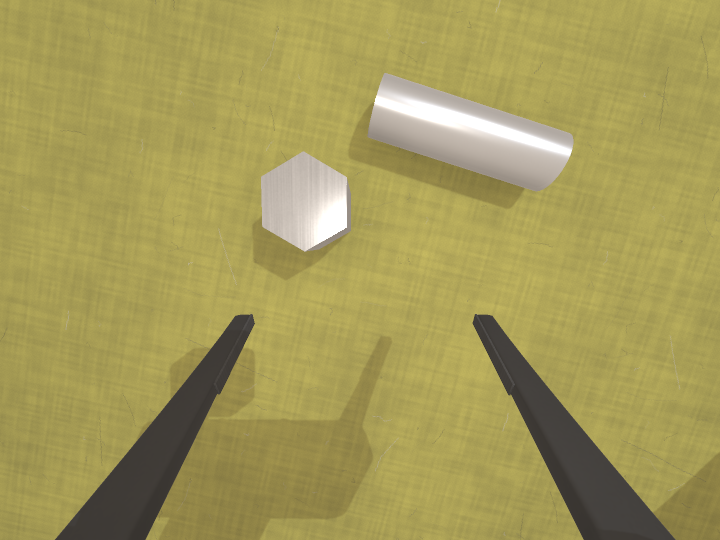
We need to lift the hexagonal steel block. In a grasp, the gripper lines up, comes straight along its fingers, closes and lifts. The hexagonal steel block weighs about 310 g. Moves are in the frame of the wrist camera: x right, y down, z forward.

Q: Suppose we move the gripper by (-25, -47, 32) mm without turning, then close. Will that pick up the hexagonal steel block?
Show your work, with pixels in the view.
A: Open fingertips: (225, 204) and (391, 203)
Their height above the table: 24 mm
Way in: clear.
The fingers overlap it by 17 mm from their tips.
Width at the pads: 34 mm
Once gripped, the pads press on it head-on.
Weight: about 310 g
Center of mass: (312, 208)
The pads can hold that.
Answer: Yes

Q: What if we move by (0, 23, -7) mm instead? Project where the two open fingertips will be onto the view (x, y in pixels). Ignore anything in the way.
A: (246, 392) and (481, 392)

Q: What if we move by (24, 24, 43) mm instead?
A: (334, 351) and (486, 351)

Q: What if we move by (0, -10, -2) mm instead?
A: (251, 289) and (476, 289)

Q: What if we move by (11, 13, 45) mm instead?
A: (308, 329) and (459, 329)
